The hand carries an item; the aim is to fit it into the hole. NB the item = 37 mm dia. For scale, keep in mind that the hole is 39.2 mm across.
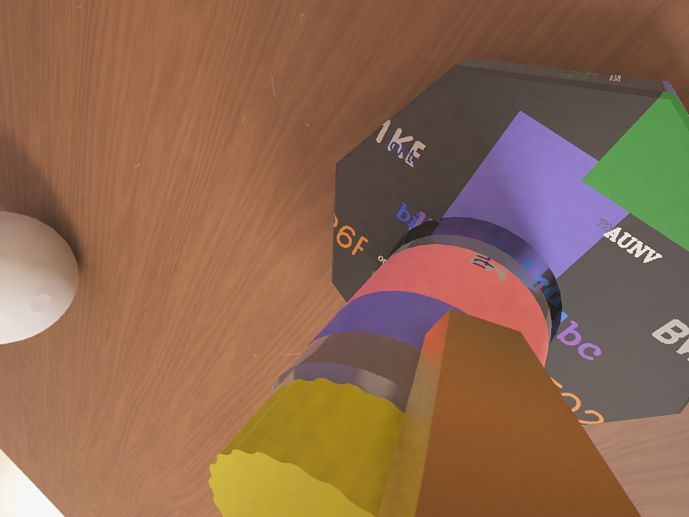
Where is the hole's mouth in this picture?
(464, 298)

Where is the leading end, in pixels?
(458, 308)

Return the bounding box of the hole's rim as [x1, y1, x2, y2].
[385, 216, 561, 369]

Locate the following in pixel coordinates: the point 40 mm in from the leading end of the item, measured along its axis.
(378, 455)

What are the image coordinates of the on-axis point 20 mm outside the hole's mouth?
(434, 353)

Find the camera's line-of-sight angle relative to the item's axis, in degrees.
37.8°

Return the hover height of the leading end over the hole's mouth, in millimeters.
4.1 mm

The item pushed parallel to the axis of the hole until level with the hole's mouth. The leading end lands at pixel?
(464, 298)

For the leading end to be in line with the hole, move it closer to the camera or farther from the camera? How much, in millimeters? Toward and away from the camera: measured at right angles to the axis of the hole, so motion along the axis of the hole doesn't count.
closer, 0.2 mm

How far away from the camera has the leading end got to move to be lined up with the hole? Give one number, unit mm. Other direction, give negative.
-0.2

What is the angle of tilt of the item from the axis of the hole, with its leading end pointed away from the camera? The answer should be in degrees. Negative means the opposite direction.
0.0

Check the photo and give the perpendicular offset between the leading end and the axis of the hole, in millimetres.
0.2 mm
